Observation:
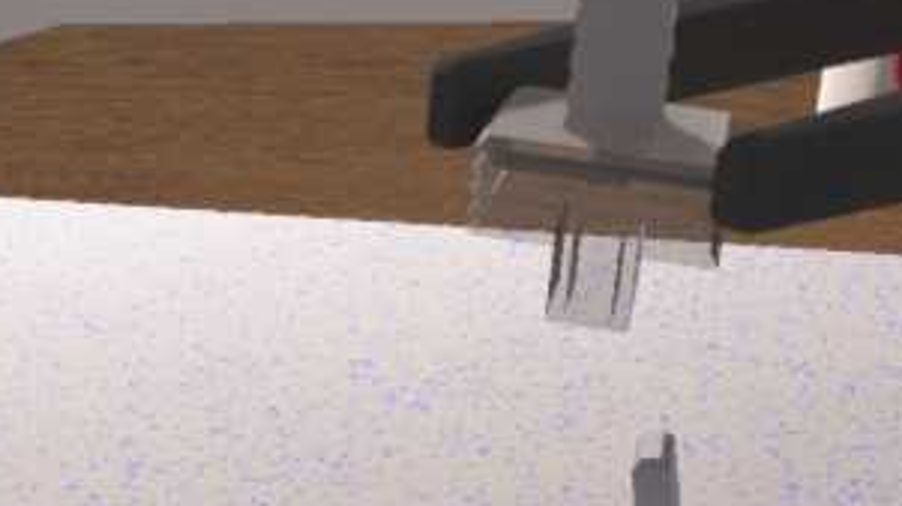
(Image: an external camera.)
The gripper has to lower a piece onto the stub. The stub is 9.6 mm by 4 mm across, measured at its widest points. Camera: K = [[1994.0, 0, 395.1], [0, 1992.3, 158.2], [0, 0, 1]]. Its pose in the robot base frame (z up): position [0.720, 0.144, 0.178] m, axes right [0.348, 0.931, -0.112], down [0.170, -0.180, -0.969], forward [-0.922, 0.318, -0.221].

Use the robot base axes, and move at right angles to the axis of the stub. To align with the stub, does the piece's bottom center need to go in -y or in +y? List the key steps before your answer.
Move right ≈ 5.0 mm, along [0.42, 0.91, 0.00]
Move away from the camera ≈ 0.2 mm, along [-0.91, 0.42, 0.00]
y: 5.0 × 0.91 + 0.2 × 0.42 = 4.6 mm
So: +y
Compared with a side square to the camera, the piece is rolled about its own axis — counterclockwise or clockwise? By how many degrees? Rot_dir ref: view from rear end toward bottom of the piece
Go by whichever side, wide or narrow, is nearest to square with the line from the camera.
Clockwise, 3 degrees
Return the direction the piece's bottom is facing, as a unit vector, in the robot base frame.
[-0.10, -0.18, -0.98]
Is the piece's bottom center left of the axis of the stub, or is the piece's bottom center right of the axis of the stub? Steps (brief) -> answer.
Bottom at (591, 307), stub at (652, 444)
Gap along the axis ≈ 15.4 mm
Pushed straight on, it lands at (604, 448)
Its miss has a component of 48.1 px left
Scale that way ≈ 9.71 px/mm
Offset = 48.1 / 9.71 = 5.0 mm
So: Left
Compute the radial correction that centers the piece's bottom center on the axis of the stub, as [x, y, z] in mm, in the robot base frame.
[1.9, 4.6, 0.0]
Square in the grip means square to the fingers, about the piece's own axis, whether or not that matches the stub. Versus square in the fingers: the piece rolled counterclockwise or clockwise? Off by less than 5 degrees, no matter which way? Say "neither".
Counterclockwise
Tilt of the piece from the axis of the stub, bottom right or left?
Left
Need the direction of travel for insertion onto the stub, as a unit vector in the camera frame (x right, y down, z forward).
[0.11, 0.97, 0.22]
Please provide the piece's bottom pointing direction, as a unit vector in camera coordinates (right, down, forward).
[-0.09, 0.96, 0.25]
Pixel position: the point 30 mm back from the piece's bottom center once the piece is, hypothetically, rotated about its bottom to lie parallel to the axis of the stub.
(564, 17)
